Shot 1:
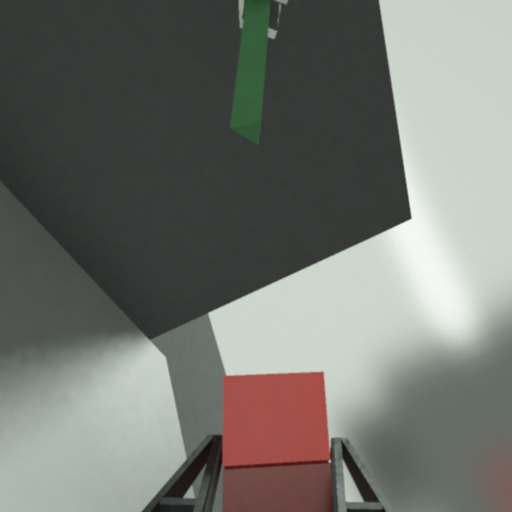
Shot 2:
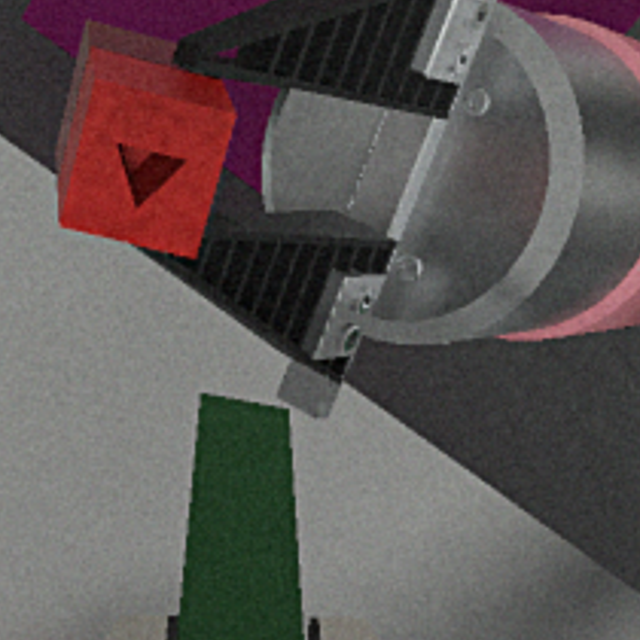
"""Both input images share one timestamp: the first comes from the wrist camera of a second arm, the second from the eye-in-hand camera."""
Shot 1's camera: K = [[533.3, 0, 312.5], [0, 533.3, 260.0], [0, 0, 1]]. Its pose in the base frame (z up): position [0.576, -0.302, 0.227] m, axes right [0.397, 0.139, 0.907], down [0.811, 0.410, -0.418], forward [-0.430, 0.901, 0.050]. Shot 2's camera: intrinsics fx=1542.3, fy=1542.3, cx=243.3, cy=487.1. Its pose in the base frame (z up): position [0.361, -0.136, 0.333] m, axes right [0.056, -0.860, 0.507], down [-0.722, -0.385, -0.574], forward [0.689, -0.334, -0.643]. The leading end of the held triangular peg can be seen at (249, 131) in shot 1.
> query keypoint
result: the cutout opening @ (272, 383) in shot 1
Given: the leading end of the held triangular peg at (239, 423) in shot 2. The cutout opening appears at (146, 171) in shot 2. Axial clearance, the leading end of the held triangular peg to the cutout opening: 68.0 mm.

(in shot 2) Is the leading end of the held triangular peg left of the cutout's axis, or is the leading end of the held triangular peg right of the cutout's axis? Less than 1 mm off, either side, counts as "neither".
Right
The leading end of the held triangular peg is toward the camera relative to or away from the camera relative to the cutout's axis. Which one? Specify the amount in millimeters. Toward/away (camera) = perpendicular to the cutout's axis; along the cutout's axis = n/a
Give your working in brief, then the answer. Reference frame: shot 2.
Shot 2: leading end at (239, 423), cutout at (146, 171)
Shot 1: leading end at (249, 131), cutout at (272, 383)
Let g be the gap along the axis, d the offset away from shot 2's camera, and s the offset to the right in shot 2
s ≈ 3.9 mm
In shot 2 it looks 27.2 mm out along the axis: 0.31 g + 0.95 d - 0.03 s = 27.2
In shot 1 it looks 67.9 mm out along the axis: 0.98 g + 0.11 d + 0.18 s = 67.9
Solving: g = 67.8 mm, d = 6.6 mm
So: Away, 6.6 mm
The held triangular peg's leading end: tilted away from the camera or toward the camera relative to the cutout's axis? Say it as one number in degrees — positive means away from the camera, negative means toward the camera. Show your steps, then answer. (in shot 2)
Leading end at (239, 423)
30 mm back along its center line: (237, 542)
If it were straight, that would be at (280, 577)
The difference has a component of 40.8 px toward the camera
At about 9.67 px/mm, that's 40.8 / 9.67 = 4.2 mm
Its rear end leans asin(4.2 / 30) = 8° that way, so its leading end points away from the camera
So: 8
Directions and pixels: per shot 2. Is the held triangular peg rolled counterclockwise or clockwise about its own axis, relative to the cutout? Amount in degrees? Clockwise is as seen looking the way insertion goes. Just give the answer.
Counterclockwise, 5°
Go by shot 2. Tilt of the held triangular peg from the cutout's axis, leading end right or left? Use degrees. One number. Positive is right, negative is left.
6
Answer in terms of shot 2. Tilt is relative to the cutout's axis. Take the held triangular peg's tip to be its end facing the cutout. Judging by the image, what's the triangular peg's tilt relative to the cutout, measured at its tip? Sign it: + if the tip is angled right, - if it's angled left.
6°
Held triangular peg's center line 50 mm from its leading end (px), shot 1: (259, 26)
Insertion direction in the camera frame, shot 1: [0.07, 0.90, -0.42]
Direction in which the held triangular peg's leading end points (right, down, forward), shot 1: [0.00, 0.83, -0.56]
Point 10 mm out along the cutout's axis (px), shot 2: (151, 194)
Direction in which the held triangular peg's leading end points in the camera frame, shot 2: [0.01, -0.38, 0.92]
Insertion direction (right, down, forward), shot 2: [-0.12, -0.48, 0.87]
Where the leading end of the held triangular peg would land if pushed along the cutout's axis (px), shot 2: (183, 210)
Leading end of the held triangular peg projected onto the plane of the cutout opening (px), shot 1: (254, 378)
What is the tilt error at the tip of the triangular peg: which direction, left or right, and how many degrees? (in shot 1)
Left, 4°
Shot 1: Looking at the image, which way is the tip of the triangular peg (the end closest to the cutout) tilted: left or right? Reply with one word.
left
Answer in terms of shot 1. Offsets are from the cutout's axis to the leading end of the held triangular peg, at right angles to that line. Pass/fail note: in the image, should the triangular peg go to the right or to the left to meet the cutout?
To the right
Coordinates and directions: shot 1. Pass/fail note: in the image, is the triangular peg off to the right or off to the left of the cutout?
Off to the left
